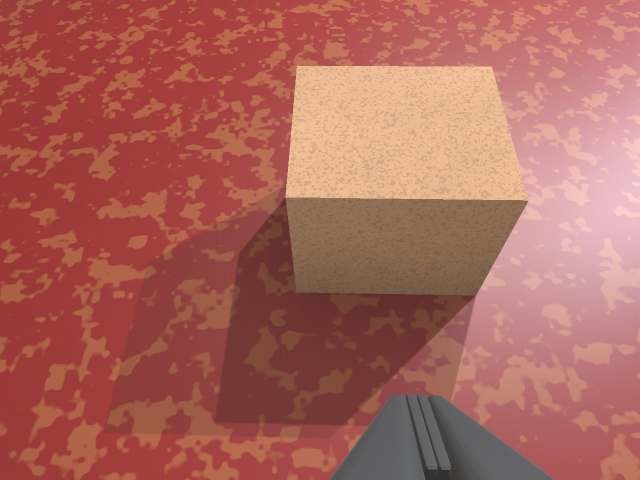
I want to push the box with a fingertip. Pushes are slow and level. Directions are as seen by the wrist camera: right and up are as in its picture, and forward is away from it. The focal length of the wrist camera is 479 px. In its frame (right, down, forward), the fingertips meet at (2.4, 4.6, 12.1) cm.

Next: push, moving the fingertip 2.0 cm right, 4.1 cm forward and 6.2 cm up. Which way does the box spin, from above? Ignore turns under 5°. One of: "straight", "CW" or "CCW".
CCW
